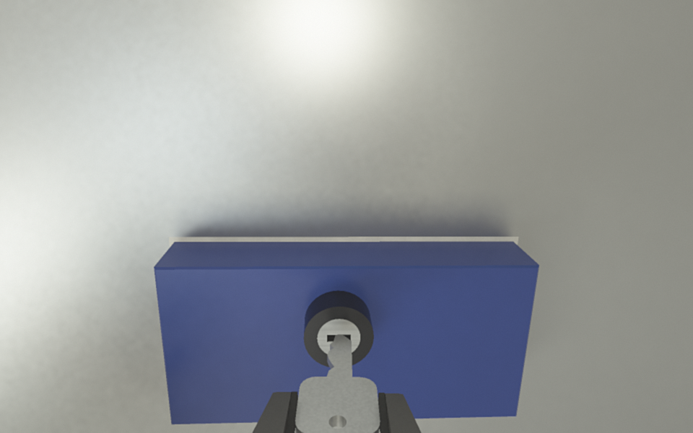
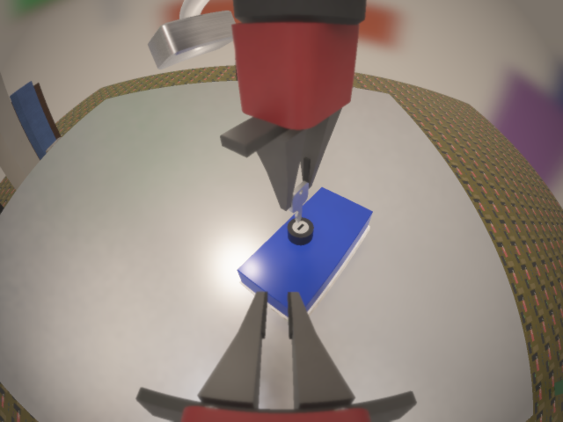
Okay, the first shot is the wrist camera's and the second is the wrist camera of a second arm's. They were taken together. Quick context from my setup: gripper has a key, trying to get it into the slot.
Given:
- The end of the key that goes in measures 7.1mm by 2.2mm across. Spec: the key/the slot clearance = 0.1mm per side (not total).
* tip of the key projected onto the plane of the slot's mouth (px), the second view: (297, 225)
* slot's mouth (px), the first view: (338, 338)
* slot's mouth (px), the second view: (300, 227)
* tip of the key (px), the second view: (297, 221)
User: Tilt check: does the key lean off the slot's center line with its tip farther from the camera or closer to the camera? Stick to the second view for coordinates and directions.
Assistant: farther
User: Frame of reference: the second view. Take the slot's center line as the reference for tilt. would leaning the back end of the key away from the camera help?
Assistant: yes
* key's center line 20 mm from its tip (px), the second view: (298, 205)
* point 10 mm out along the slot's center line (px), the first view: (340, 357)
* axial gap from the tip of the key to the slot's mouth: 4.5 mm
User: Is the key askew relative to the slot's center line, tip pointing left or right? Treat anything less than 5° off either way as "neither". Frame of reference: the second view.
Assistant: neither
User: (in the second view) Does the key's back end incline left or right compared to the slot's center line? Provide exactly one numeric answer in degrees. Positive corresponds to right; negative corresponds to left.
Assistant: 1
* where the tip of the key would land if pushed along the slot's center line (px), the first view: (338, 329)
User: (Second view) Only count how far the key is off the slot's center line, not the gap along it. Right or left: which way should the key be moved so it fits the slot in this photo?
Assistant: right
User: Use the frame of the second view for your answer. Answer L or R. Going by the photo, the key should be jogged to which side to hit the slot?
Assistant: R
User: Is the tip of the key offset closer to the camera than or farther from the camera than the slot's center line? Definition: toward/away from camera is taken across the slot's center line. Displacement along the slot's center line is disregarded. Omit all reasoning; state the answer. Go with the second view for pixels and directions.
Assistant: farther
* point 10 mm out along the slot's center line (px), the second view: (300, 218)
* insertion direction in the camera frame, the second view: [0.03, 0.69, 0.72]
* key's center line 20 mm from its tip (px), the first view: (338, 384)
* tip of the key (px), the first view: (339, 338)
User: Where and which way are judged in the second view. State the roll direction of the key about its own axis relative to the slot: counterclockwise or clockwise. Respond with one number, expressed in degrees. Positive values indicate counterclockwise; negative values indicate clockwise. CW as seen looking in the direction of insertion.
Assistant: 0
